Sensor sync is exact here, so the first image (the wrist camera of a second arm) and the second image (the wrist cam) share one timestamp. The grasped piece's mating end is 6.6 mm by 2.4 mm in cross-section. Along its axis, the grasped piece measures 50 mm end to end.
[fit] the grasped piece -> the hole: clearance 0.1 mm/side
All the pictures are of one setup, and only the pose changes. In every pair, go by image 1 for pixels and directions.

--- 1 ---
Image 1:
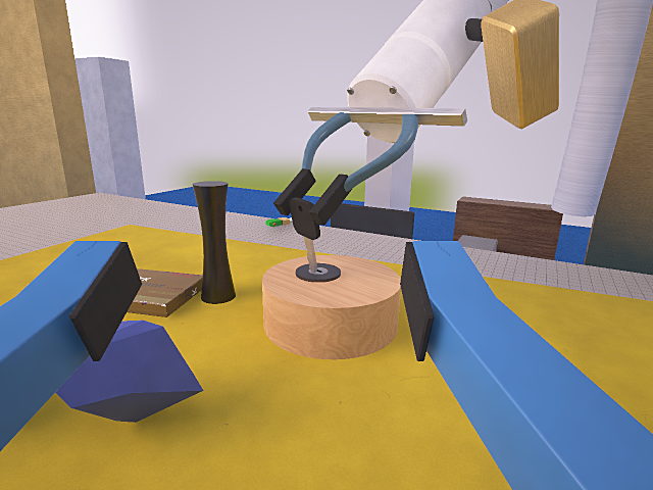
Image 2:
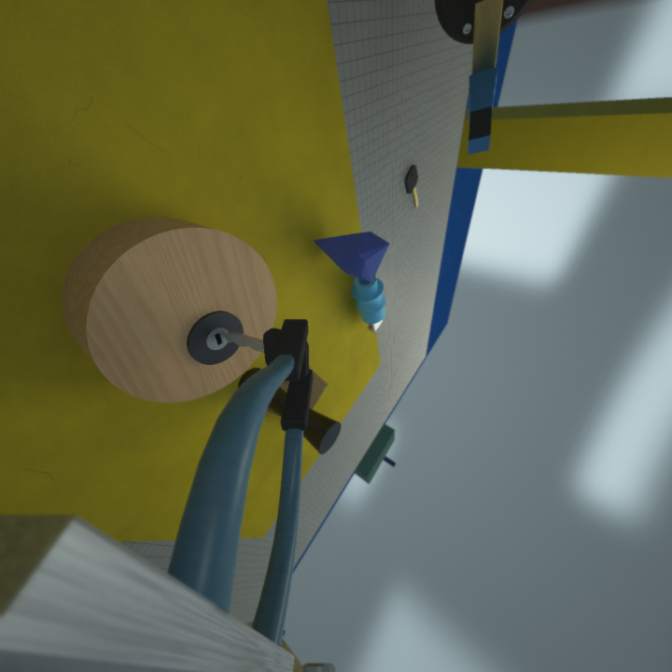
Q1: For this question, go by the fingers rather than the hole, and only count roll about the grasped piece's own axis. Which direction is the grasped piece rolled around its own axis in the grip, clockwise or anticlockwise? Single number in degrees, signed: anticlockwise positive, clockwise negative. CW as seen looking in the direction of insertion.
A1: -9
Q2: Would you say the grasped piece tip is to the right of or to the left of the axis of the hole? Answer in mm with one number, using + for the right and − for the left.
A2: -2.9
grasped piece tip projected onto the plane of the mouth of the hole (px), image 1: x=313, y=272

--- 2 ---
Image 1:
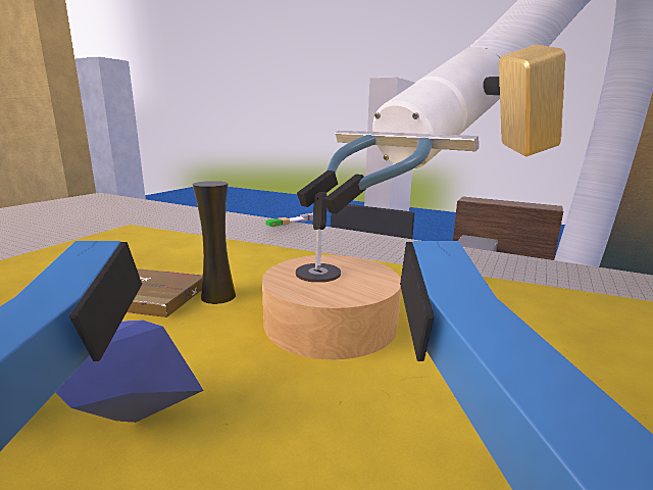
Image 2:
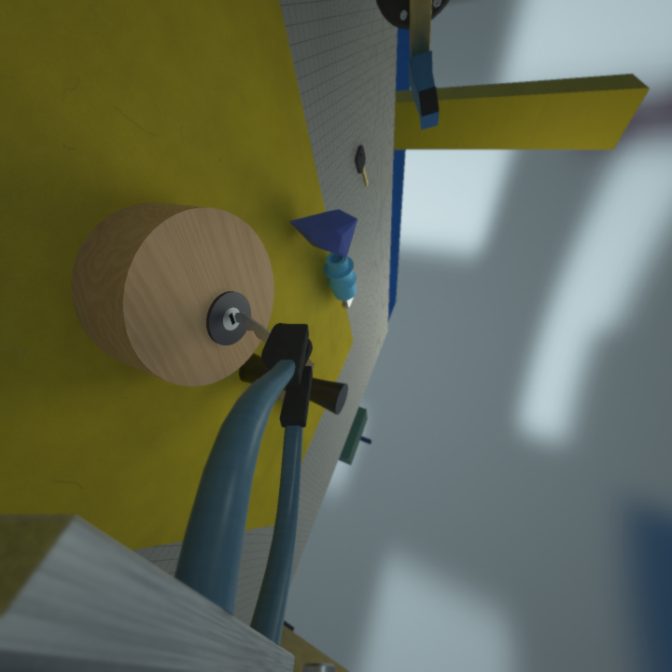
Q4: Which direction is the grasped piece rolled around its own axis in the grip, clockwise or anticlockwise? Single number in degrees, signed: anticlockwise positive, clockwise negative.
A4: -33
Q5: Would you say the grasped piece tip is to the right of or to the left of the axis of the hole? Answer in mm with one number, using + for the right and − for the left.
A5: -0.3
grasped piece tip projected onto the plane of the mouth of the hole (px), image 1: x=317, y=272
